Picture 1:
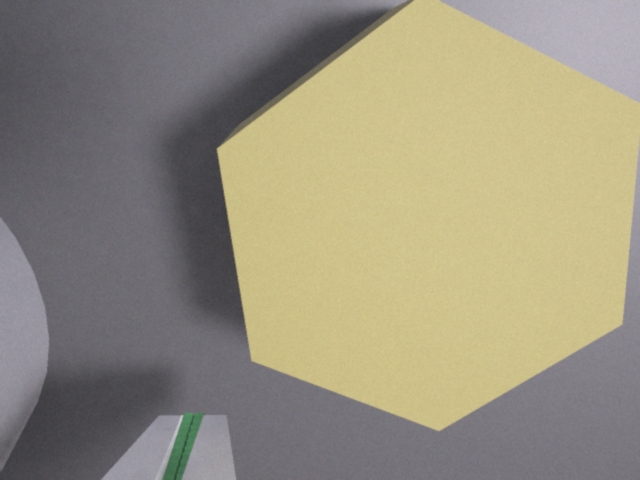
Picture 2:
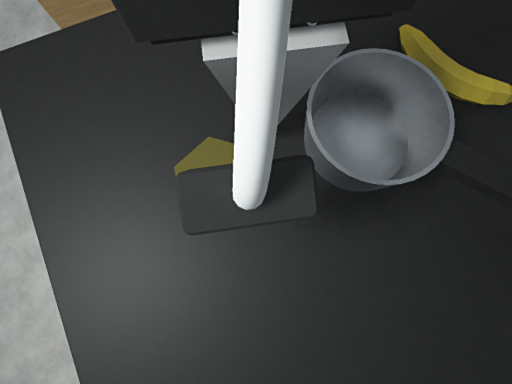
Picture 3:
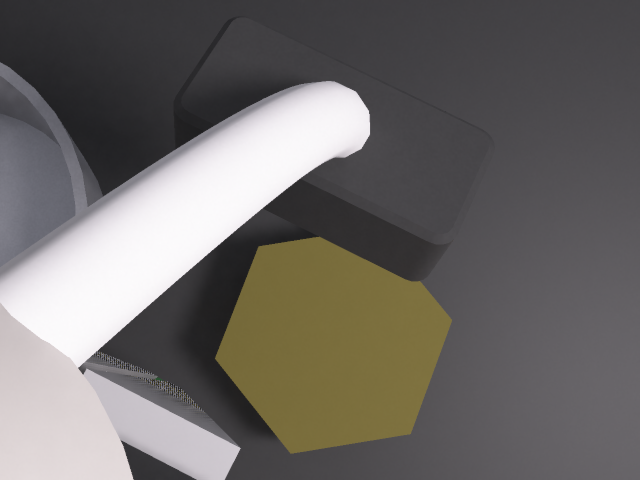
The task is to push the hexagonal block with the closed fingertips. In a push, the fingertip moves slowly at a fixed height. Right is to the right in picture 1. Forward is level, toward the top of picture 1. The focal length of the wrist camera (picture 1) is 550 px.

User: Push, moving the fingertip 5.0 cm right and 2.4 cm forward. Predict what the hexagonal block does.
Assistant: It slides, and turns counterclockwise by about 25° (seen from above).
